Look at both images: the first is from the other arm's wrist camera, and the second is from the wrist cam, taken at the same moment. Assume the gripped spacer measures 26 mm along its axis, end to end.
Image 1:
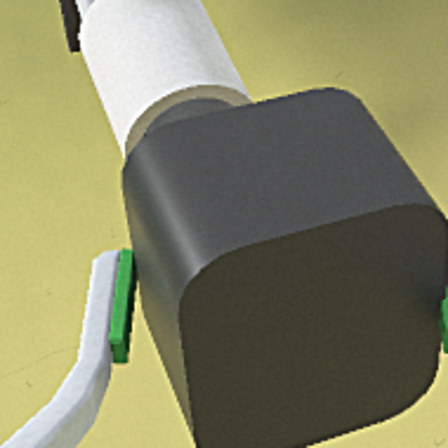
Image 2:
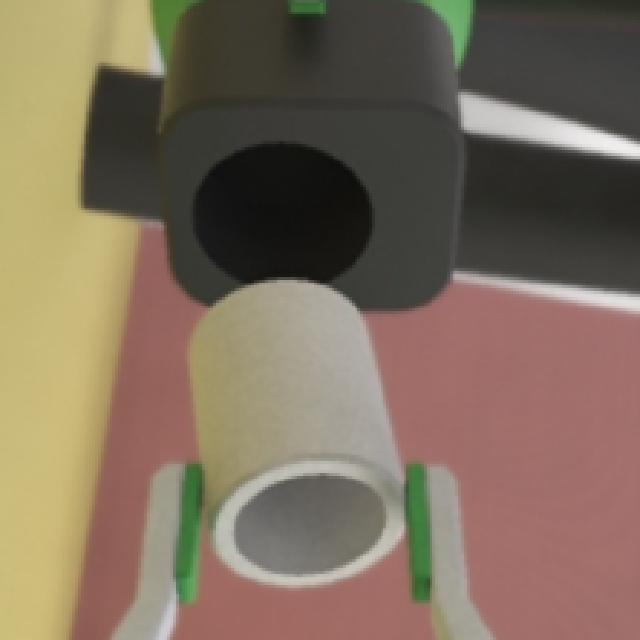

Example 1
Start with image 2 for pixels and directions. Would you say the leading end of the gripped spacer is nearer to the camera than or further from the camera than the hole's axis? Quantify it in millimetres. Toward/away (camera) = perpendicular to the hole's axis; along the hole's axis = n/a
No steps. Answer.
0.5 mm further

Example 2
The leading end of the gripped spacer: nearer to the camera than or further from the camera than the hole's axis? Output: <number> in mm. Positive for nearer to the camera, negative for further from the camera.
-0.5

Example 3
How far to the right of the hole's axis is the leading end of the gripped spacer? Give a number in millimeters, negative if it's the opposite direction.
0.0

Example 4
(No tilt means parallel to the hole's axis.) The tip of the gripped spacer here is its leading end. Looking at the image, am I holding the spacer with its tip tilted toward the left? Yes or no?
Yes

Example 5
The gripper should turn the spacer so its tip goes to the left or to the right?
So the tip goes to the right.
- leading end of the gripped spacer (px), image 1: (193,139)
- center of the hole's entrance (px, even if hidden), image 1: (249,238)
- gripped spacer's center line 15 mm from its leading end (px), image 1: (162,72)
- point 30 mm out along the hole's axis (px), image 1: (181,111)
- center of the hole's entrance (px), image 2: (282,220)
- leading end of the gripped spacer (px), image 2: (279,351)
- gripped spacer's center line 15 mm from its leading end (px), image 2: (296,448)
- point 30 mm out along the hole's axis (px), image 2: (277,392)
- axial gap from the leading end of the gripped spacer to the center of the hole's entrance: 23.0 mm
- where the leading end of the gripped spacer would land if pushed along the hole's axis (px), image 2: (283,223)
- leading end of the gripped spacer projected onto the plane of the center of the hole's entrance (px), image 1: (245,239)

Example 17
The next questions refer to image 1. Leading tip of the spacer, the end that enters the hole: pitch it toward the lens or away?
Toward the lens

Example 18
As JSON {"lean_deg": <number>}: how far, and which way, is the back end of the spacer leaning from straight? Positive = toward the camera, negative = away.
{"lean_deg": 8}
